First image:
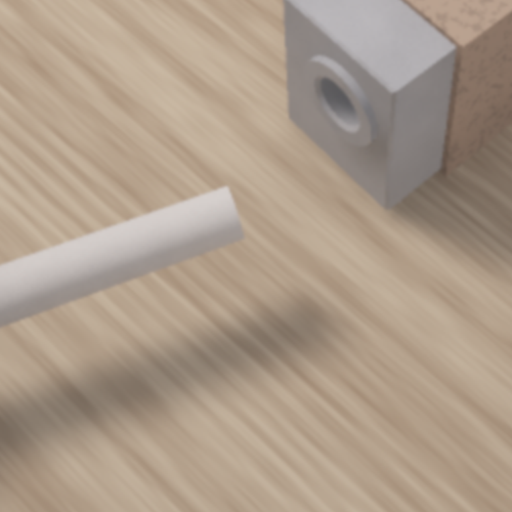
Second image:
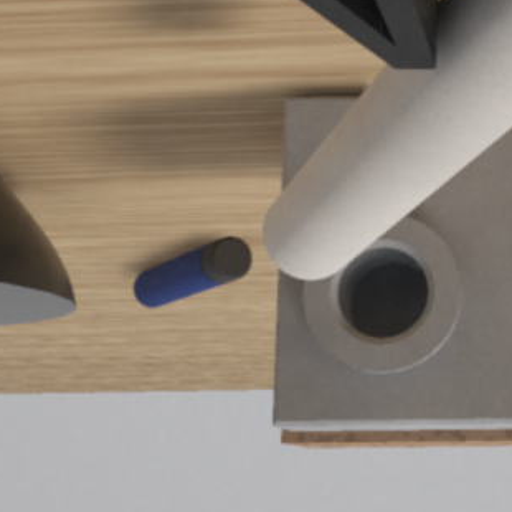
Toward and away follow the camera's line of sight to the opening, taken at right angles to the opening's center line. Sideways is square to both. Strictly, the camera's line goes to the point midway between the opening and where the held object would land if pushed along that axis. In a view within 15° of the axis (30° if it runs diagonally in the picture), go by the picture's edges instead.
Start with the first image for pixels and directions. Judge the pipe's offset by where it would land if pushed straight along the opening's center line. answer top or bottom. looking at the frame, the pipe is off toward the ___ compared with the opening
bottom

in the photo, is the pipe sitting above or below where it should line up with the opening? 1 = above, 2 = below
2

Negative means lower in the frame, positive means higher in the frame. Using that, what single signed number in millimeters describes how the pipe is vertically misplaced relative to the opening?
-7.6 mm

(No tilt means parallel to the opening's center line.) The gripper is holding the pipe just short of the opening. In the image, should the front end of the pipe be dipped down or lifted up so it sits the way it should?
up

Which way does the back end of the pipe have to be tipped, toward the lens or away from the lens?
Toward the lens
